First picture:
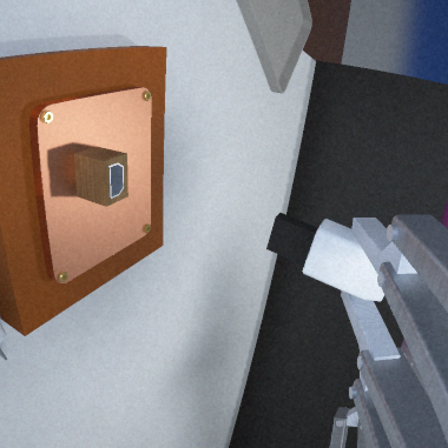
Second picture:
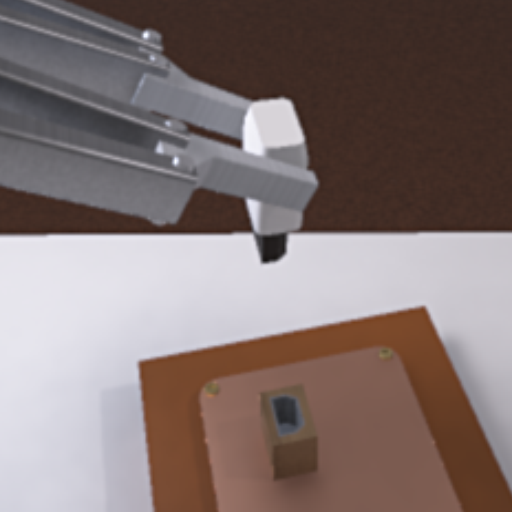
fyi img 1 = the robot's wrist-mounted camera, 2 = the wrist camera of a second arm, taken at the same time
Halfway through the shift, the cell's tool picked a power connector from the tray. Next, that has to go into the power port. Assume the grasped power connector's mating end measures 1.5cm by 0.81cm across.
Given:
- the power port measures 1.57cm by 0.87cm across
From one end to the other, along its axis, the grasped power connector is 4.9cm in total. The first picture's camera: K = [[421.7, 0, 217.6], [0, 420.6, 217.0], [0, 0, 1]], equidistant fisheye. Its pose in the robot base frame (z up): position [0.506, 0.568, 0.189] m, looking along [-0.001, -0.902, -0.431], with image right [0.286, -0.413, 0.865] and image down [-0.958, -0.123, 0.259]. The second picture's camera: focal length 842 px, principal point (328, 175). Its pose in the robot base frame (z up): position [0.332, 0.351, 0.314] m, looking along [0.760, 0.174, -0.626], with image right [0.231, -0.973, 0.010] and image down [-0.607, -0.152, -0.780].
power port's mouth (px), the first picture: (116, 179)
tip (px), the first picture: (274, 229)
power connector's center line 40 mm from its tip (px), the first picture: (368, 269)
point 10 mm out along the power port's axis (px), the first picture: (131, 184)
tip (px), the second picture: (269, 243)
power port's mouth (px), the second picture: (287, 413)
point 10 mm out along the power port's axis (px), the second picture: (287, 397)
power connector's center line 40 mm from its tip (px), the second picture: (275, 148)
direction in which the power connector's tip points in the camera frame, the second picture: [-0.09, 0.69, 0.72]
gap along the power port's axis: 86 mm
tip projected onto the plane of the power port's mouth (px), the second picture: (277, 415)
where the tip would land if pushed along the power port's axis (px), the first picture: (111, 181)
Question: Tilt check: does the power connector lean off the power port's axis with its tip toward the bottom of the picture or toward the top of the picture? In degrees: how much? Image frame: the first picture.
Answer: up, 6 degrees
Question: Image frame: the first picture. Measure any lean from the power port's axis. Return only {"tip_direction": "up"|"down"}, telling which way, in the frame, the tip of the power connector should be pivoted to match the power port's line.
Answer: {"tip_direction": "down"}
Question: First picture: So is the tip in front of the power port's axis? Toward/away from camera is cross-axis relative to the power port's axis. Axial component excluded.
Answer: yes
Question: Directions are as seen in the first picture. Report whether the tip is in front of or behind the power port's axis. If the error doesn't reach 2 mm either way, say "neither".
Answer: in front
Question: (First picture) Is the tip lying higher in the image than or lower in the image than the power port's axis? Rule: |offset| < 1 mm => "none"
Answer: lower
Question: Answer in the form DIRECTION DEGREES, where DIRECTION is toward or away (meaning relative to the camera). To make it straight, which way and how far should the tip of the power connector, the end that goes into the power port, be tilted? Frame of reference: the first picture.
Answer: away 6
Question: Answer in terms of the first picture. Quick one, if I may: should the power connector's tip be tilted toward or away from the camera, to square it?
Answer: Away
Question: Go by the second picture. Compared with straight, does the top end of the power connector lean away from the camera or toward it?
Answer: toward
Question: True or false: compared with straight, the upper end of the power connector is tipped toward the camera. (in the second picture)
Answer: True
